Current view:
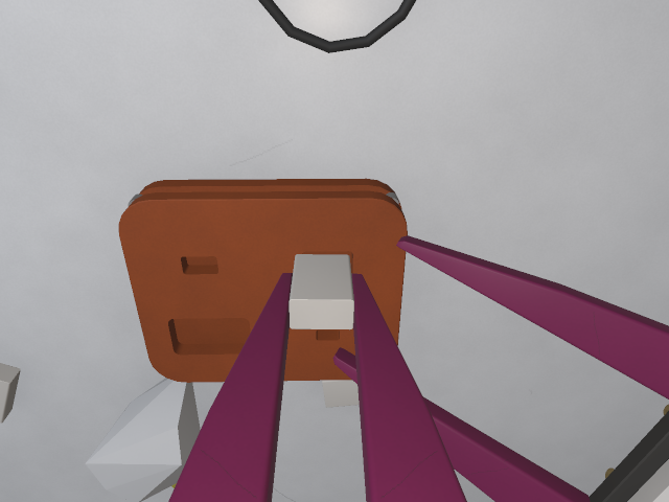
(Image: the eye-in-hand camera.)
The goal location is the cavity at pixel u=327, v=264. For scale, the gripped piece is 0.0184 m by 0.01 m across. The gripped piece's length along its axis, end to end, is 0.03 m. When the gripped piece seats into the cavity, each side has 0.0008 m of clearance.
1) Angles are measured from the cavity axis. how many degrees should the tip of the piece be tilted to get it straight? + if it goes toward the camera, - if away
+5°

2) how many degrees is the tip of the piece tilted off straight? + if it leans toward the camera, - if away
-5°

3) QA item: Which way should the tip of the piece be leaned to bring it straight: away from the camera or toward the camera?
The tip should be leaned 5° toward the camera.

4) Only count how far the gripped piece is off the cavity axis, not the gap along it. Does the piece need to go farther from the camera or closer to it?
Farther from the camera, by 12.5 mm.

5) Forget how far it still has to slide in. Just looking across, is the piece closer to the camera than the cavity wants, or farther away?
closer

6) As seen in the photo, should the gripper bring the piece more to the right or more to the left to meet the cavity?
It should bring it more to the right.
